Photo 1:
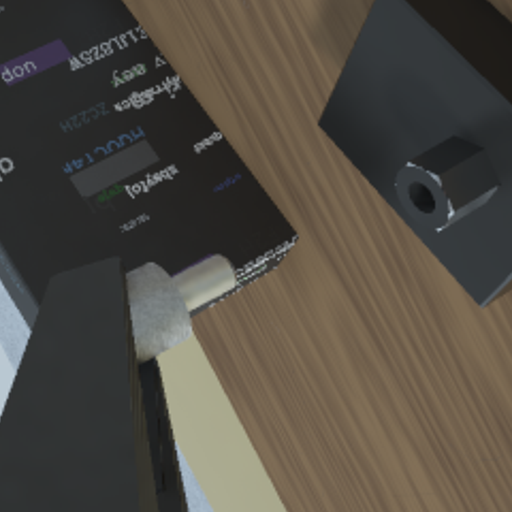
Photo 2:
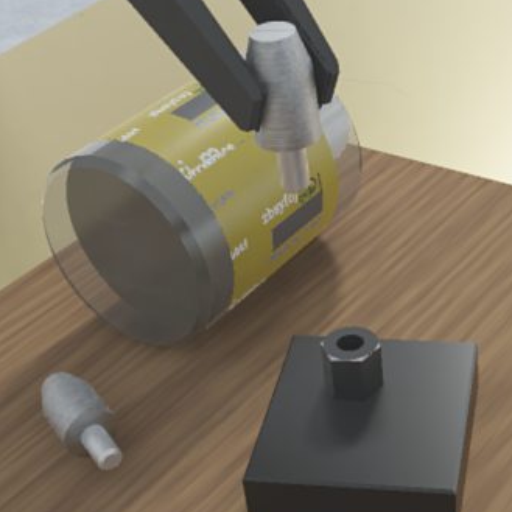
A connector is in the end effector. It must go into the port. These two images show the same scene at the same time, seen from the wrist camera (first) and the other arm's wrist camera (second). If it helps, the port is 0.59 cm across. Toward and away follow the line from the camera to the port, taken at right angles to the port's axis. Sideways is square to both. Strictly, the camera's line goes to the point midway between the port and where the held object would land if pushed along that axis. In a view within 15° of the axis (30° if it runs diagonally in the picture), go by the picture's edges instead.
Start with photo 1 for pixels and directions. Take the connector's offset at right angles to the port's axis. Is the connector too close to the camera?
Yes.
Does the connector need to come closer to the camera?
No.
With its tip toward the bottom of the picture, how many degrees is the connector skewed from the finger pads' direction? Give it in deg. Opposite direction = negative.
2
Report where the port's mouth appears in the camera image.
(421, 197)
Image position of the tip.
(228, 269)
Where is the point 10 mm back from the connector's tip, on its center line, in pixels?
(172, 298)
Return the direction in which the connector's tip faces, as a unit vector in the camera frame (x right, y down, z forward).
[0.86, -0.38, 0.34]
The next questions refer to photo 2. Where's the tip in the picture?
(296, 187)
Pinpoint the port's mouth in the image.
(350, 342)
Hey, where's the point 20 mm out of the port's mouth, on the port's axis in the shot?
(342, 262)
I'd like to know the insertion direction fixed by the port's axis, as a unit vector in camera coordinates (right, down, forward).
[0.06, 0.80, 0.59]
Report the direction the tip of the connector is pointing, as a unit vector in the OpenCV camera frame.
[0.09, 0.78, 0.62]
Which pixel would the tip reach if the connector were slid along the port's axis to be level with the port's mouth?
(315, 352)
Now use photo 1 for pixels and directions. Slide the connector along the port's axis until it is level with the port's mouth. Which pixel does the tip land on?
(420, 158)
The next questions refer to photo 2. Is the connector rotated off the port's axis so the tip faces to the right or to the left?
Right
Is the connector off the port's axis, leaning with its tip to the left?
No
